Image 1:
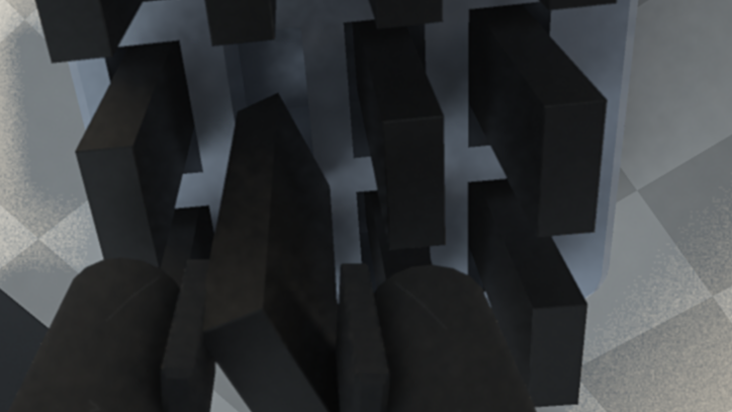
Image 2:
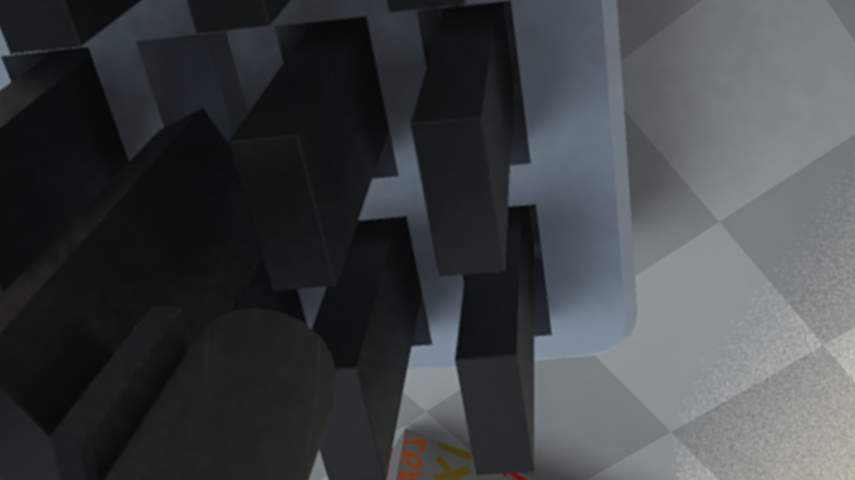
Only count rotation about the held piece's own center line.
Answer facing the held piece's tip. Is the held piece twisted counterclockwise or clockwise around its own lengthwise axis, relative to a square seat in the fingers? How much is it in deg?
28° clockwise
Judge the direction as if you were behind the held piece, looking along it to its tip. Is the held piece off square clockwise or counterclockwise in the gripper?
Counterclockwise
